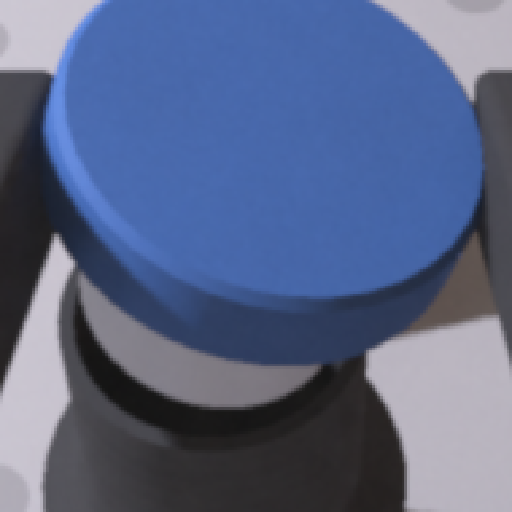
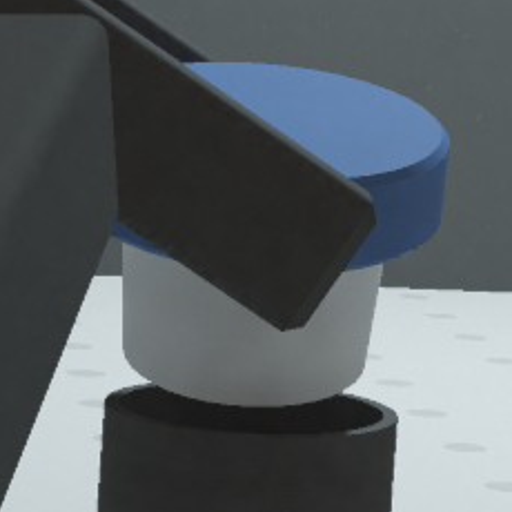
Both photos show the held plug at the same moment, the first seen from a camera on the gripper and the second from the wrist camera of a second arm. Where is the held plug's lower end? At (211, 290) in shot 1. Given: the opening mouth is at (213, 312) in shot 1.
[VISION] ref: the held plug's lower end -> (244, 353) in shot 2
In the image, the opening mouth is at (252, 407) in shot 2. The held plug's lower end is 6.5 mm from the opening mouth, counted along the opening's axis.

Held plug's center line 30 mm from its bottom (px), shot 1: (277, 121)
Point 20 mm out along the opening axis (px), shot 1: (206, 208)
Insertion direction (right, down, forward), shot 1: [0.00, 0.63, 0.77]
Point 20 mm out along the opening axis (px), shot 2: (263, 245)
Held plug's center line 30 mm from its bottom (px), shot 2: (265, 122)
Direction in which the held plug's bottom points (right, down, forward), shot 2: [-0.12, 0.95, 0.31]
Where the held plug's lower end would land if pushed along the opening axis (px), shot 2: (240, 406)
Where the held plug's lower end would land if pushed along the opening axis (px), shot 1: (213, 322)

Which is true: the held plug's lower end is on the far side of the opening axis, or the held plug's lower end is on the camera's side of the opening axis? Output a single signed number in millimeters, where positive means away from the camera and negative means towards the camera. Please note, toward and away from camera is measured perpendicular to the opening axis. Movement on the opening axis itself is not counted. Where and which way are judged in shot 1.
-1.4

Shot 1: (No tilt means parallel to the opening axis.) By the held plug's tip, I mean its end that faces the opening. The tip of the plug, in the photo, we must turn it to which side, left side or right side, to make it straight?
right

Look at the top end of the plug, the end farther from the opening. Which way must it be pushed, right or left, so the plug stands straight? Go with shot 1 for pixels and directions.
Left

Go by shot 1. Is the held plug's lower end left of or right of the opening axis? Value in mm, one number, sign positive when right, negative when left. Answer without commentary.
-0.1

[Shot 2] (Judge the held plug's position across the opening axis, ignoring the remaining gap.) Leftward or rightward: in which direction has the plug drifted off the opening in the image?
Leftward

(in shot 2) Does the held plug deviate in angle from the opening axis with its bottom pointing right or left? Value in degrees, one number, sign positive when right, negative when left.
-1
